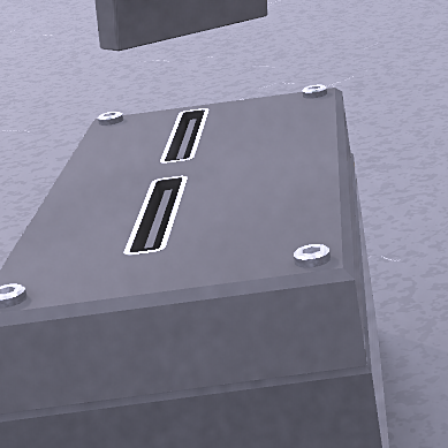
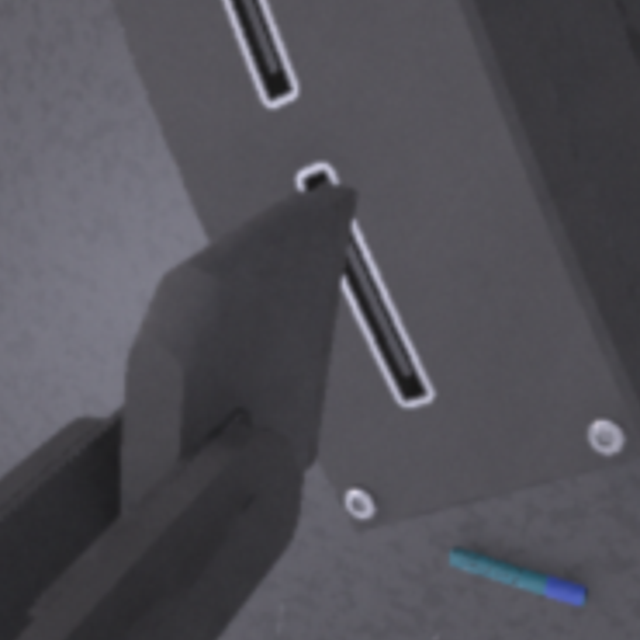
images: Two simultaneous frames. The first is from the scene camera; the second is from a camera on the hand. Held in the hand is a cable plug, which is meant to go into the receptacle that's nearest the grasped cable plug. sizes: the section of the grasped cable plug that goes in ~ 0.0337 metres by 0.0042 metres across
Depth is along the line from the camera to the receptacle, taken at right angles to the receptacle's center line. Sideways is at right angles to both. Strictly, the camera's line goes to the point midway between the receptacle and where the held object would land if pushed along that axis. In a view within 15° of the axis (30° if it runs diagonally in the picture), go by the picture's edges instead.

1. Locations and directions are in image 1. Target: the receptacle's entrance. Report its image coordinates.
[158, 212]

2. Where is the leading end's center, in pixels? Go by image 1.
[189, 31]

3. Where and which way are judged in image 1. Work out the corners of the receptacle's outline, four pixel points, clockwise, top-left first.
[156, 180], [183, 177], [159, 249], [128, 253]

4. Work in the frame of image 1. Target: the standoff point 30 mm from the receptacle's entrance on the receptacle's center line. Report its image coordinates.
[119, 24]

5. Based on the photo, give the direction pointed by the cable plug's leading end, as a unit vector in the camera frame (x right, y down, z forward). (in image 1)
[0.02, 0.93, 0.37]

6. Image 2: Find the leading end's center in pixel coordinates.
[318, 327]

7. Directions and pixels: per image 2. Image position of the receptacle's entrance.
[364, 289]

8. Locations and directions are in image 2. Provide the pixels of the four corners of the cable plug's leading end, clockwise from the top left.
[325, 179], [359, 190], [317, 462], [285, 451]

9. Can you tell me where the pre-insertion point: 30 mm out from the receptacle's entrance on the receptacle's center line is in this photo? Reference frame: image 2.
[257, 387]

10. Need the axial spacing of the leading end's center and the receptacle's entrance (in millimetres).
27.0 mm

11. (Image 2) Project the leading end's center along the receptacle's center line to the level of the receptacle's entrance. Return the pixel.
[410, 244]

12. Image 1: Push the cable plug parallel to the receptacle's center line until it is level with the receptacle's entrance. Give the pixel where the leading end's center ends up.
[219, 197]

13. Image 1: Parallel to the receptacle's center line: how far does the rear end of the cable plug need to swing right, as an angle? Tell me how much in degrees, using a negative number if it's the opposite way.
-5.8

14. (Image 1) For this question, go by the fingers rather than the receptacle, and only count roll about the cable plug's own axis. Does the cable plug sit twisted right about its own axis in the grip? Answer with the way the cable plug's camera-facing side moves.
No

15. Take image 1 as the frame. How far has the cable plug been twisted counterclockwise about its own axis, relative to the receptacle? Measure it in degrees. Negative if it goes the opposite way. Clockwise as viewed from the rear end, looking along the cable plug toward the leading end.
-36.7

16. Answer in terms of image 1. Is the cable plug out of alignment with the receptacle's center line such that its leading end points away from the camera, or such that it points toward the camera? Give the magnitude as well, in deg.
Toward, 0.6°

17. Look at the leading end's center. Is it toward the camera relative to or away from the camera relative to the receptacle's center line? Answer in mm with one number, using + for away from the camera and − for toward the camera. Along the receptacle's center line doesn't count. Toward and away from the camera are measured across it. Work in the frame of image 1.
1.9

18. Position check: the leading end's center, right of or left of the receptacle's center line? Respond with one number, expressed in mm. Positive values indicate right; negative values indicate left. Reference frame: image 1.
10.1

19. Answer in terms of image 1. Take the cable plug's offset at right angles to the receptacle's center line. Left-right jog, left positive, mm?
10.1 mm
